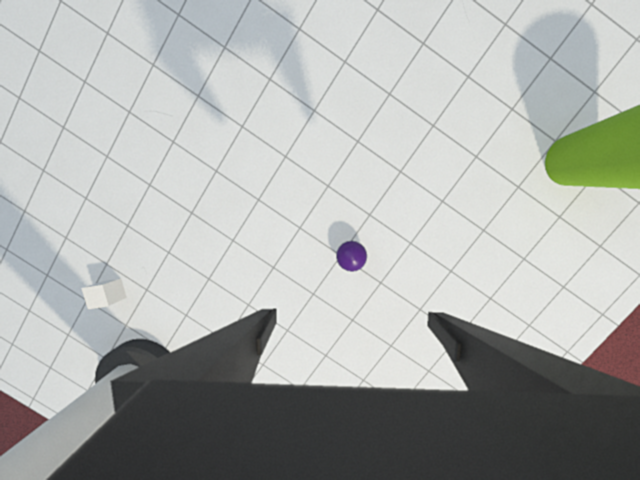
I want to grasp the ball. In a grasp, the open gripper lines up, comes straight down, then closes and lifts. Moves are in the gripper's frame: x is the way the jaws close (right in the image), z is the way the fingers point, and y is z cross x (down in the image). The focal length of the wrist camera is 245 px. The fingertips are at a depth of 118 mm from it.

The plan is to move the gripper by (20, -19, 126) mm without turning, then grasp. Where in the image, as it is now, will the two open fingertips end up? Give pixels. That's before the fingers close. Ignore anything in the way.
(324, 240) and (399, 240)

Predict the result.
A finger catches its edge, and pushes it aside.
